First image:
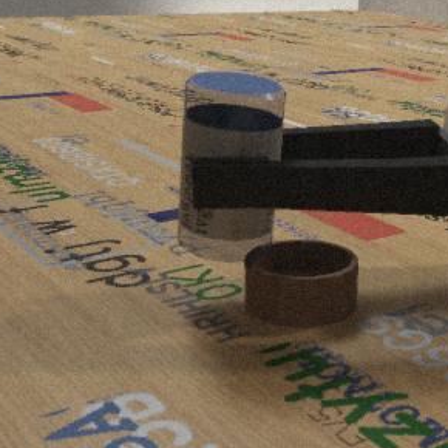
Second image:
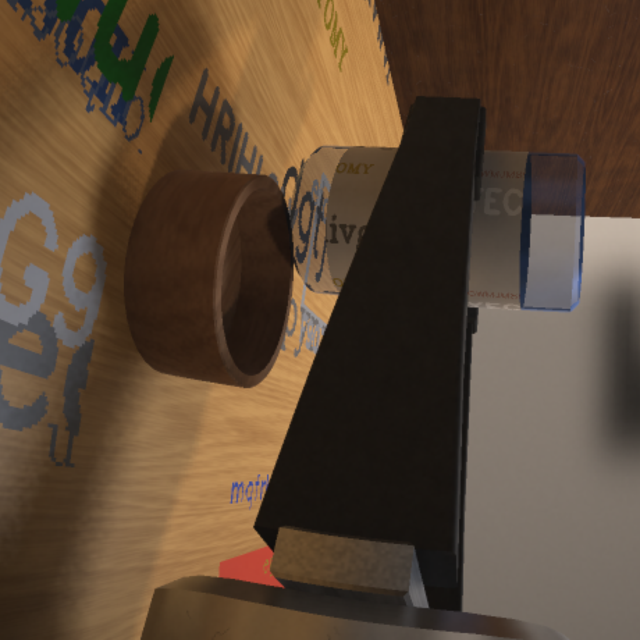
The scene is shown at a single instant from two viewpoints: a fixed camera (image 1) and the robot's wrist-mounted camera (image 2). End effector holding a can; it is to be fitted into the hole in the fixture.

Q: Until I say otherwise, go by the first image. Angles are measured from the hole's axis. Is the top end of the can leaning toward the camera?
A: Yes
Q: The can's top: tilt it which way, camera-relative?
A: Away from the camera.
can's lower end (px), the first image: (224, 244)
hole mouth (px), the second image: (260, 282)
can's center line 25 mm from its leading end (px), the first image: (228, 189)
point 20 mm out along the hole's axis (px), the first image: (302, 212)
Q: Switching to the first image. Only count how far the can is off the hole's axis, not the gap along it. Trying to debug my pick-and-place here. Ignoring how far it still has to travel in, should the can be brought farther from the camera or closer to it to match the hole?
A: Closer
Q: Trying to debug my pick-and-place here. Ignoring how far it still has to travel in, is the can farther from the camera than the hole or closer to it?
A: Farther
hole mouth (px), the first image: (301, 258)
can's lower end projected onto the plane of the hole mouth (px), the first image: (224, 253)
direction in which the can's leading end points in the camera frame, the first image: [-0.13, 0.91, 0.40]
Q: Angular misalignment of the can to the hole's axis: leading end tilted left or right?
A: left
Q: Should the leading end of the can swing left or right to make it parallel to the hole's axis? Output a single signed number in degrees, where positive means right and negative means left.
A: 5
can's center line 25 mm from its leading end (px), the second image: (407, 224)
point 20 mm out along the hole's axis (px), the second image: (346, 290)
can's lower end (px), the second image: (317, 218)
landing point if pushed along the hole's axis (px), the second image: (303, 217)
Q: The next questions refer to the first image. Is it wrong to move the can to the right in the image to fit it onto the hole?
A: No
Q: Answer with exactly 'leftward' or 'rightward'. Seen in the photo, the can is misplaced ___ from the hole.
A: leftward
